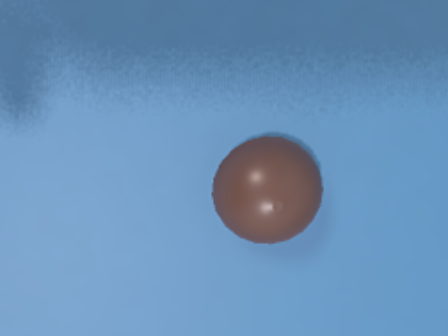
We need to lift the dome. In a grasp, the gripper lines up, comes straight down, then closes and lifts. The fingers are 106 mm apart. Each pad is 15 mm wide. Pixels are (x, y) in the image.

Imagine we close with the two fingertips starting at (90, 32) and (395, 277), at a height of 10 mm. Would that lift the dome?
No
